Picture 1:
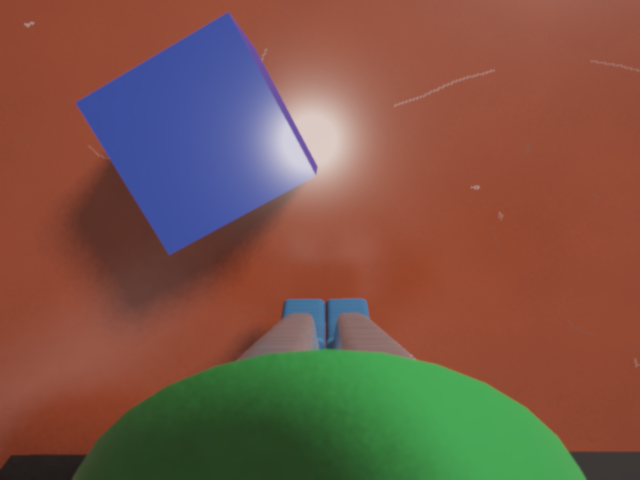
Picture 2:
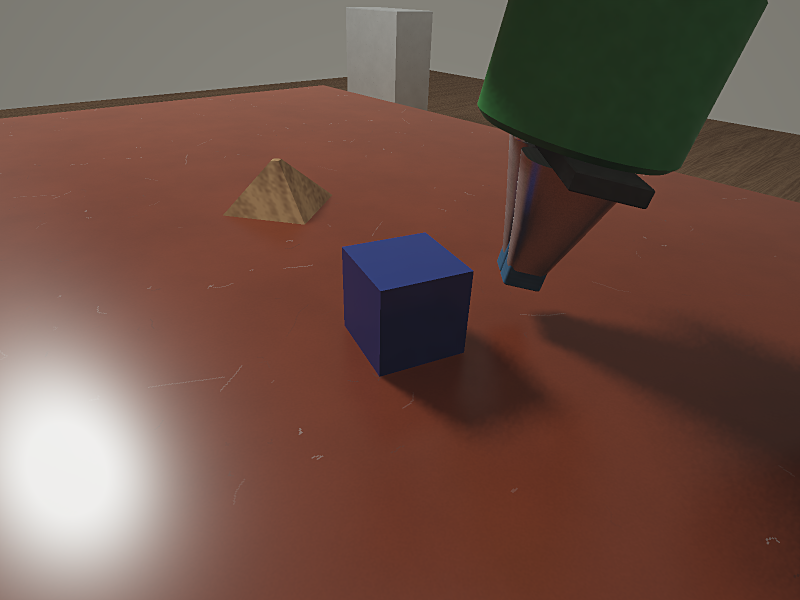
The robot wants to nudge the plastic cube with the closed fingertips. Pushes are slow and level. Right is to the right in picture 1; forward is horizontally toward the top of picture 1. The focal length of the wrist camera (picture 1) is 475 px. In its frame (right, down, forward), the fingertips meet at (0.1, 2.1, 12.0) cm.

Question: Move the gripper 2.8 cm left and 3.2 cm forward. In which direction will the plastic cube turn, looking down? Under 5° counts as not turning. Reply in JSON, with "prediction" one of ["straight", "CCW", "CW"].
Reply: {"prediction": "CW"}

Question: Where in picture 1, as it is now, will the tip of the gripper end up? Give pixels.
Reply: (209, 197)

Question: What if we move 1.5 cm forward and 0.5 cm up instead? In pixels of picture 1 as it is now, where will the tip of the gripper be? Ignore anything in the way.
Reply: (325, 272)
